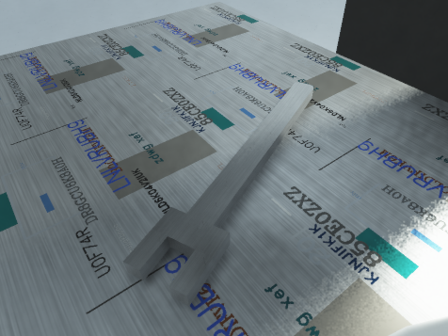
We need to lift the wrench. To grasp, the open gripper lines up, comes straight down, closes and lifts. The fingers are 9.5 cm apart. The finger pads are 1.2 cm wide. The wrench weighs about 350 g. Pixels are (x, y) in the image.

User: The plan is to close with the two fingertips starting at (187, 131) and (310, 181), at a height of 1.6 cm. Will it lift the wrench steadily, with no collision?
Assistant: No.
